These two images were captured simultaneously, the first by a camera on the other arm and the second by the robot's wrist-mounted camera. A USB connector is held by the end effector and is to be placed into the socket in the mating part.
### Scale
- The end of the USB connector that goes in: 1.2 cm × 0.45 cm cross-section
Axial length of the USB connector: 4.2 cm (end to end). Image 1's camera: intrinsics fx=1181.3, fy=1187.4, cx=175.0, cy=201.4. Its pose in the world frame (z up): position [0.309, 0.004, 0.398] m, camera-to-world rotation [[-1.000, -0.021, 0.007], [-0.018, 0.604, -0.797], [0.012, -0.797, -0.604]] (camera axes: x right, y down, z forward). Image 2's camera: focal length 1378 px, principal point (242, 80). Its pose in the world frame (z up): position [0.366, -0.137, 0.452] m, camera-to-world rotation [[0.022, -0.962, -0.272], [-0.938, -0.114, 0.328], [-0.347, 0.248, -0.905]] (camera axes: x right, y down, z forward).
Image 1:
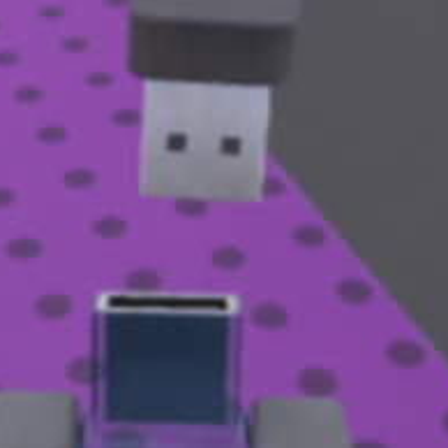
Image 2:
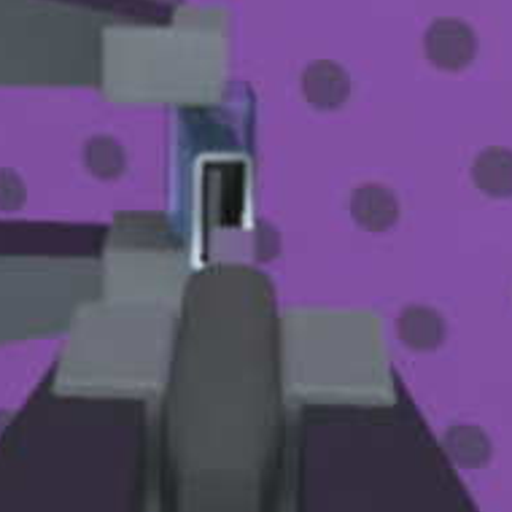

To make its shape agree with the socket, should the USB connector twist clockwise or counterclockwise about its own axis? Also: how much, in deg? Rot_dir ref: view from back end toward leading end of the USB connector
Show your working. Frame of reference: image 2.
Across its leading end, its midline runs from (210, 279) to (253, 280)
Matched to the socket, that would run from (210, 279) to (253, 280)
So it's rolled about 0°
So: 0°

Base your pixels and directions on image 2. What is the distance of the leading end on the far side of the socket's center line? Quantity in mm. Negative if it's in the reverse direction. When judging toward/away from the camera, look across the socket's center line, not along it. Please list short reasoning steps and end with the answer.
Image 2: leading end at (231, 279), socket at (222, 212)
Image 1: leading end at (199, 193), socket at (167, 303)
Let g be the gap along the axis, d the offset away from image 2's camera, and s the offset to the right in image 2
s ≈ -0.8 mm
In image 2 it looks 7.0 mm out along the axis: 0.37 g + 0.93 d + 0.01 s = 7.0
In image 1 it looks 11.0 mm out along the axis: 0.96 g + 0.06 d + 0.26 s = 11.0
Solving: g = 11.5 mm, d = 3.0 mm
So: 3.0

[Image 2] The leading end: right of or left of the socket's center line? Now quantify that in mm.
0.8 mm left
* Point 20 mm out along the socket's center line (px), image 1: (171, 107)
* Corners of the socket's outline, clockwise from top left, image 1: (108, 295), (227, 298), (228, 311), (105, 308)
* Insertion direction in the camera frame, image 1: [-0.02, 0.98, 0.19]
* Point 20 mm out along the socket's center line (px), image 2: (241, 287)
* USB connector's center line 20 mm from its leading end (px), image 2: (226, 378)
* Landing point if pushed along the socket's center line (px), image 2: (221, 238)
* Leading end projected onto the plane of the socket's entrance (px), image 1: (197, 303)

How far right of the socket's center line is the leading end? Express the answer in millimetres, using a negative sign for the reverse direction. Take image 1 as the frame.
3.1

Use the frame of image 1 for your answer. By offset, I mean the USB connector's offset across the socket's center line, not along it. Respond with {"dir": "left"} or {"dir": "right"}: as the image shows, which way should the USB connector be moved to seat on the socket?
{"dir": "left"}
